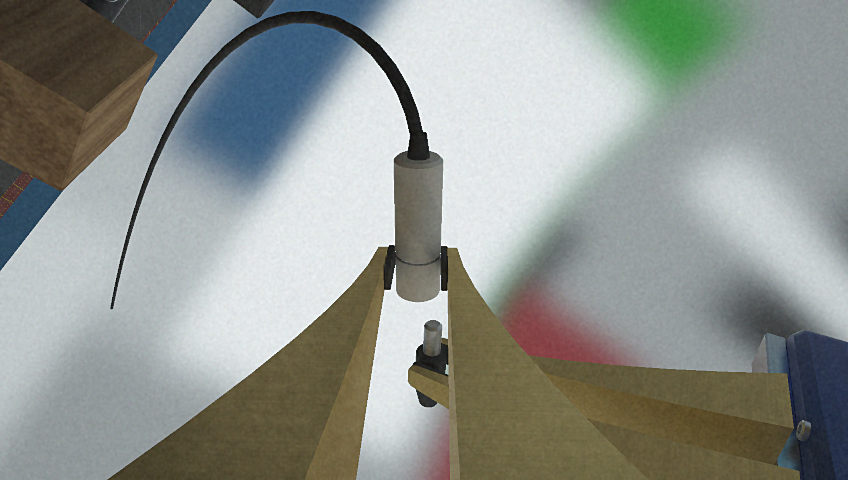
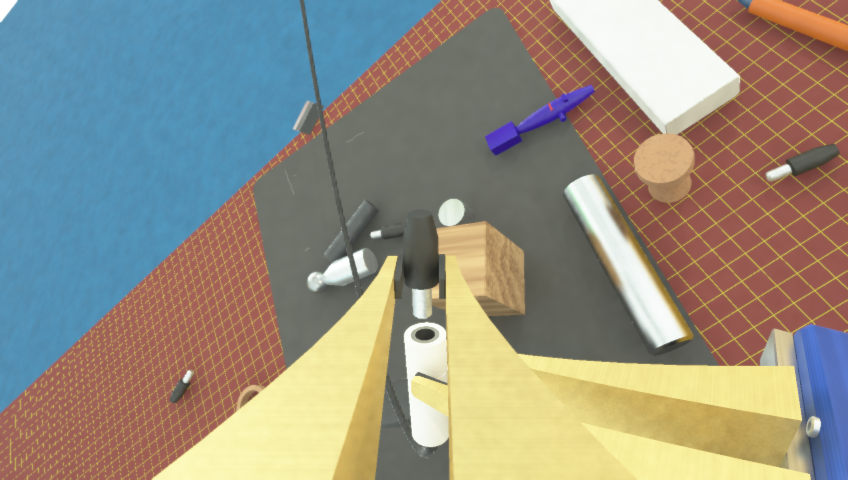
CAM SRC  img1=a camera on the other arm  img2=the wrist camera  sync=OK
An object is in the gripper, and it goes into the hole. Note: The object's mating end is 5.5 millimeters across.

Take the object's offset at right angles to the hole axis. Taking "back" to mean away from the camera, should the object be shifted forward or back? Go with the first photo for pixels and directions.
back
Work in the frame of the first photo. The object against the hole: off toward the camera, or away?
toward the camera
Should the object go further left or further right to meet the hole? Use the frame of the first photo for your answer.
left
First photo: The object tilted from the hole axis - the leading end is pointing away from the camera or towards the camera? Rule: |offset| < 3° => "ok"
ok
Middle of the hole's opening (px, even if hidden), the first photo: [417, 289]
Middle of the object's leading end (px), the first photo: [433, 323]
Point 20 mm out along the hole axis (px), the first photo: [417, 342]
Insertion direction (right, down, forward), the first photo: [0.01, -0.88, -0.48]
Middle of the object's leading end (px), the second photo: [422, 315]
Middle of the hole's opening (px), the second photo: [425, 334]
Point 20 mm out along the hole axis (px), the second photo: [421, 277]
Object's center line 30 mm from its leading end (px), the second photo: [420, 217]
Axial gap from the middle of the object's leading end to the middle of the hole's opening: 10 mm
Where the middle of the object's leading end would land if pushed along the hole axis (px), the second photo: [424, 345]
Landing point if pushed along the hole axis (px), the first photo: [434, 294]
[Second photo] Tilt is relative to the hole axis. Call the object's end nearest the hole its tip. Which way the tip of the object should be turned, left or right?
It should be turned to the right.
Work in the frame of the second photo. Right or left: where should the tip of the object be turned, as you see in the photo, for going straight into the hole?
right
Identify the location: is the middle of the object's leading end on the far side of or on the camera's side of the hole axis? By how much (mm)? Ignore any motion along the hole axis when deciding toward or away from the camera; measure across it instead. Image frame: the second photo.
Camera's side, 5 mm
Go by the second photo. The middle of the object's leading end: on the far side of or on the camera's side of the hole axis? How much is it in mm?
Camera's side, 5 mm
